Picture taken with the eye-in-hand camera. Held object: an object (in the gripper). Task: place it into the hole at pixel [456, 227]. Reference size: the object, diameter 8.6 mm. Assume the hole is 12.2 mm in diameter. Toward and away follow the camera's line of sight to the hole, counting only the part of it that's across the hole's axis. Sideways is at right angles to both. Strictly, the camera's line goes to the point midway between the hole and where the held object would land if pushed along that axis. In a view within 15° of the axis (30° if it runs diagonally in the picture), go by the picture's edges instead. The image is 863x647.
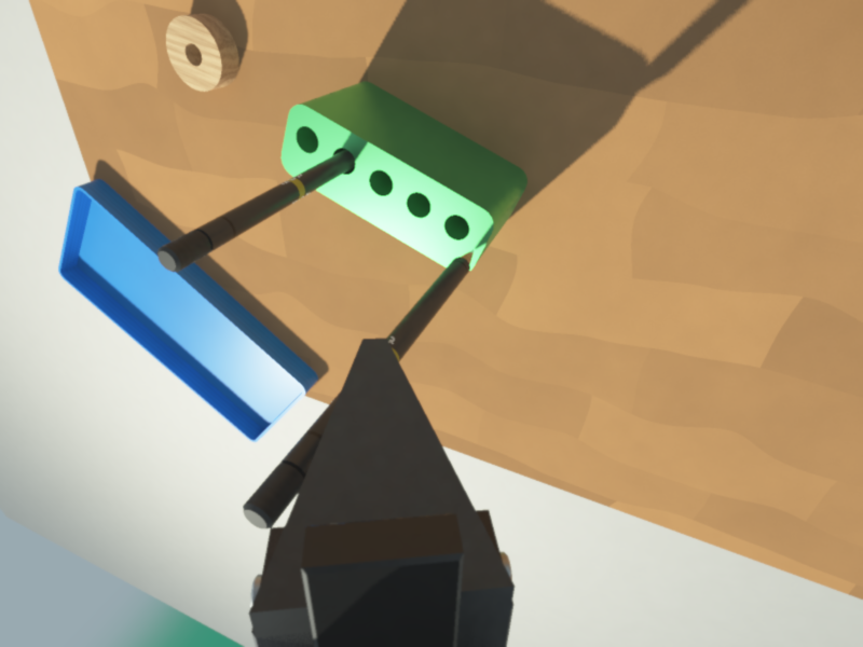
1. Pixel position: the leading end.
(473, 250)
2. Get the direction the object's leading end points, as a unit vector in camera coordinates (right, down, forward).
[0.41, -0.53, 0.74]
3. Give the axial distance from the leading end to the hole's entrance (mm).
0.9 mm
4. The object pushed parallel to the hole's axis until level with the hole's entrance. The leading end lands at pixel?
(473, 249)
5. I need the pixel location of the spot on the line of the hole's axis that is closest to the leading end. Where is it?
(456, 228)
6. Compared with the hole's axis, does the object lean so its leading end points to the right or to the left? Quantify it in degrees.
right, 1°
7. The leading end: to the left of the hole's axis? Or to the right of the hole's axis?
right
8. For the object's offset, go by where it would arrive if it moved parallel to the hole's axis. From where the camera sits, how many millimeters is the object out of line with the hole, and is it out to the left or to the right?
12.3 mm, to the right
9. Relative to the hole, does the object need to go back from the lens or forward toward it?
Forward toward the lens, 3.0 mm.
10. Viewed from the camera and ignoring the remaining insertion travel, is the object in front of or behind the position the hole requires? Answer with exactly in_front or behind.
behind
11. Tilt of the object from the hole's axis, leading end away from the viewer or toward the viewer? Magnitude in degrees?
toward, 1°
